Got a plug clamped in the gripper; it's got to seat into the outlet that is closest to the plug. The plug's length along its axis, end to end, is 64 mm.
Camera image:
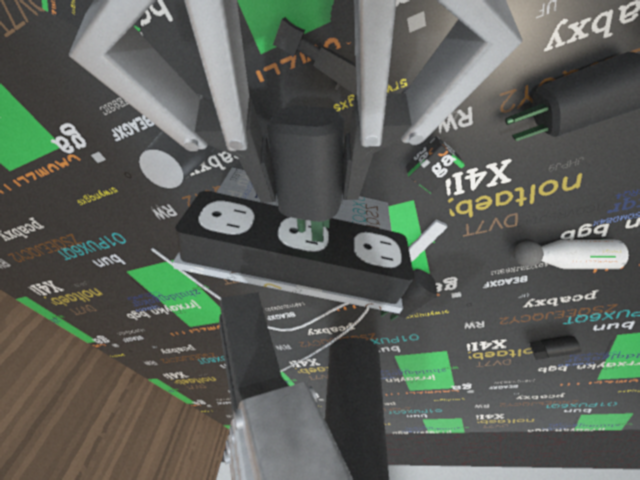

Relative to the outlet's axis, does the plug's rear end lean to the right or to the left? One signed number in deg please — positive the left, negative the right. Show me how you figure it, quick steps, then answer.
Tip at x=312, y=232
50 mm back along its center line: x=307, y=146
If it were straight, that would be at x=332, y=149
The difference has a component of 25.4 px to the left
At about 2.27 px/mm, that's 25.4 / 2.27 = 11.2 mm
Its rear end leans asin(11.2 / 50) = 13° that way, so its tip points to the right
Answer: 13
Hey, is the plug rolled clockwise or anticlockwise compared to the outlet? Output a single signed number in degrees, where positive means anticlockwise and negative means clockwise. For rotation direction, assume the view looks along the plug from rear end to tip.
-10
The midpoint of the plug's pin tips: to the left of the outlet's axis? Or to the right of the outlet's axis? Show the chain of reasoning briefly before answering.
Tip at x=312, y=232, outlet at x=303, y=232
Gap along the axis ≈ 1.9 mm
Pushed straight in, it lands at x=311, y=234
Its miss has a component of 7.7 px to the right
Scale that way ≈ 1.79 px/mm
Offset = 7.7 / 1.79 = 4.3 mm
Answer: Right
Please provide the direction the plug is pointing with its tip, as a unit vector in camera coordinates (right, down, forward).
[0.02, 0.74, 0.67]
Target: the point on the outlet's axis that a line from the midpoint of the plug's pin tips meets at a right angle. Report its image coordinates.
x=304, y=230
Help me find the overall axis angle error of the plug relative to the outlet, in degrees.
13
